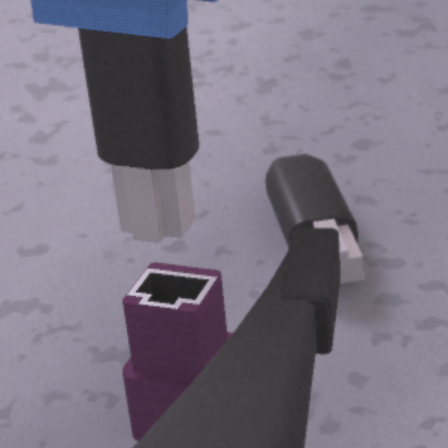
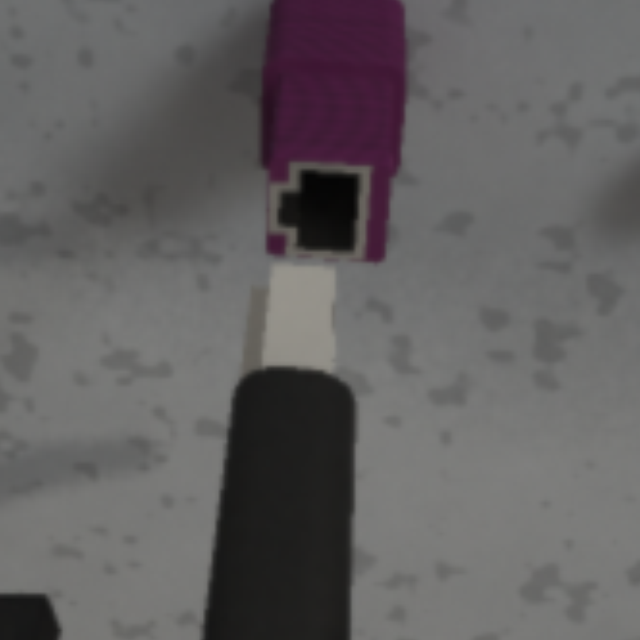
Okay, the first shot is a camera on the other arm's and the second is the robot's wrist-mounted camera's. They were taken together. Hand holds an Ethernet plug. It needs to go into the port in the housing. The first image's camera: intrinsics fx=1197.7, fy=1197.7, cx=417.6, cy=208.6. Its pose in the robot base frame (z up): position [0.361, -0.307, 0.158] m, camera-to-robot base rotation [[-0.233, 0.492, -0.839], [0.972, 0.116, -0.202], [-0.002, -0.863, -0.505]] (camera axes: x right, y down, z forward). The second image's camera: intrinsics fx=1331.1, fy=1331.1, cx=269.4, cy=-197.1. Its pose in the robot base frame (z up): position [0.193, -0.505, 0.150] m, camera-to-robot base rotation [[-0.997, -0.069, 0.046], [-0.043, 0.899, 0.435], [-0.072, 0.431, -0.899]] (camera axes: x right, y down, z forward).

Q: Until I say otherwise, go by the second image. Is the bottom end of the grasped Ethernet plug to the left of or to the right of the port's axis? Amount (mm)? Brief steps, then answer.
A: Tip at [303, 305], port at [327, 211]
Gap along the axis ≈ 14.4 mm
Pushed straight in, it lands at [309, 209]
Its miss has a component of 18.3 px to the left
Scale that way ≈ 8.68 px/mm
Offset = 18.3 / 8.68 = 2.1 mm
=> left, 2.1 mm

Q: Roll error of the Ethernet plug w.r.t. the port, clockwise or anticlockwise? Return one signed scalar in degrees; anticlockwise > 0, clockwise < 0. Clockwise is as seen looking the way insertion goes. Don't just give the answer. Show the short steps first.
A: Across its tip, its midline runs from [261, 302] to [345, 307]
Matched to the port, that would run from [261, 301] to [345, 308]
So it's rolled about 2° anticlockwise
=> 2

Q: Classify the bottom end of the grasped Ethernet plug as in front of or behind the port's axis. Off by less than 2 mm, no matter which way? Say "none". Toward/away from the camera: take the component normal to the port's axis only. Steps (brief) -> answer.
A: The second image: tip at [303, 305], port at [327, 211]
The first image: tip at [158, 226], port at [172, 286]
Let g be the gap along the axis, d the offset away from the second image's camera, and s the offset to the right in the second image
s ≈ -2.1 mm
In the second image it looks 9.6 mm out along the axis: 0.68 g + 0.74 d + 0.01 s = 9.6
In the first image it looks 11.0 mm out along the axis: 0.84 g - 0.24 d + 0.49 s = 11.0
Solving: g = 14.3 mm, d = -0.1 mm
=> none

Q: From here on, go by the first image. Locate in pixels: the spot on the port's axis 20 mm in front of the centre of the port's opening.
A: [160, 193]

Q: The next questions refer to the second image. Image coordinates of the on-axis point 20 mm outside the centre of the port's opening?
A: [321, 350]

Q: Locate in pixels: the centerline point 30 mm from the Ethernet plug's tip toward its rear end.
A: [282, 576]

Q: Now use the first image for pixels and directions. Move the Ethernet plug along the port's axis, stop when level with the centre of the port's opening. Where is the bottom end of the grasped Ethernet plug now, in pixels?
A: [167, 292]

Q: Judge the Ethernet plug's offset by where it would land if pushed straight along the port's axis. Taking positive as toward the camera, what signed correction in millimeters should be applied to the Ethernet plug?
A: -1.8 mm
